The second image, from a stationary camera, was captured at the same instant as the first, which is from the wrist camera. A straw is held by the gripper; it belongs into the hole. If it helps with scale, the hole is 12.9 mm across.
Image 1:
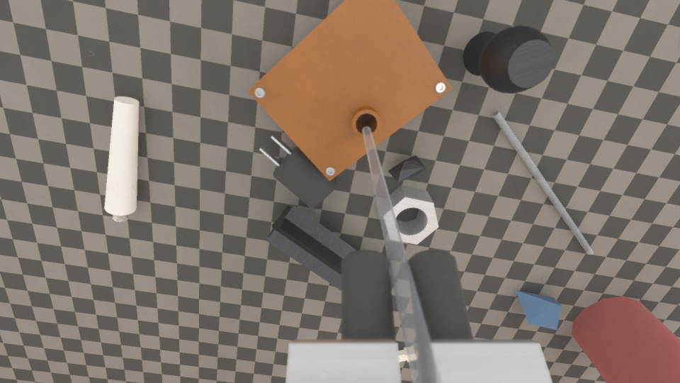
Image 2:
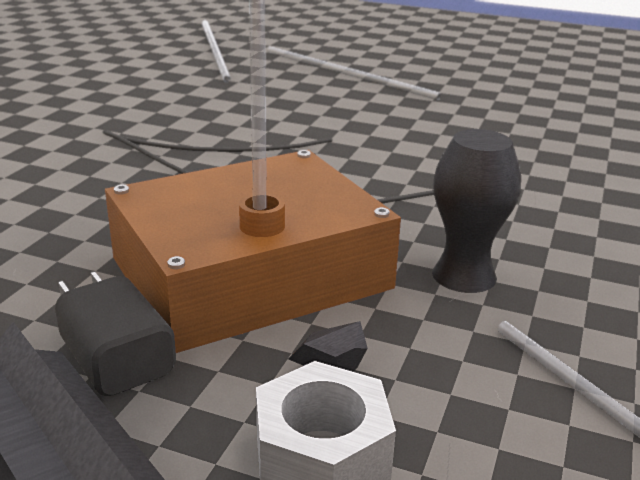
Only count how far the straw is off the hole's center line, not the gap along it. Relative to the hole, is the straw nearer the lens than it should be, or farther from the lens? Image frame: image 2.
Nearer
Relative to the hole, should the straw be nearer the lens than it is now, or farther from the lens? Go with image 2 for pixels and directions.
Farther
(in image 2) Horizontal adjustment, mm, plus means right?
0.8 mm
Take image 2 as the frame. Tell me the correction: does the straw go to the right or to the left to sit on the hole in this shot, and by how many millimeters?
To the right, 0.8 millimeters
